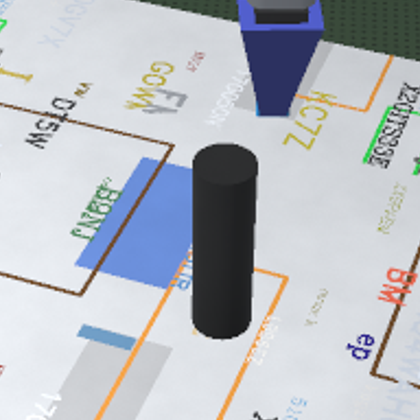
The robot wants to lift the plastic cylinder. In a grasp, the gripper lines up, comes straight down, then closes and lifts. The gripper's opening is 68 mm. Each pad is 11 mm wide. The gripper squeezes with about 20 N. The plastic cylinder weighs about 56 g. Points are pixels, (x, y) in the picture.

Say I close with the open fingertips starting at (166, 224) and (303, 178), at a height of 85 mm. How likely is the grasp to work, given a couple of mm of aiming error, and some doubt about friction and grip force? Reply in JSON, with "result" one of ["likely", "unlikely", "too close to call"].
{"result": "too close to call"}
